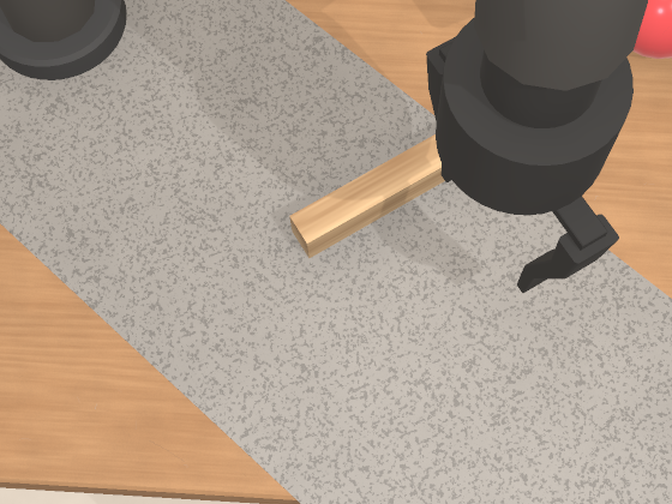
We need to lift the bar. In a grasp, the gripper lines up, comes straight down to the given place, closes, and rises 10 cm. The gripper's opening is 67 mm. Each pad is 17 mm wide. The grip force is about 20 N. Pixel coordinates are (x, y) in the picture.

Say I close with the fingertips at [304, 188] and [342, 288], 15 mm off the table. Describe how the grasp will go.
It's held firmly, and lifts cleanly.
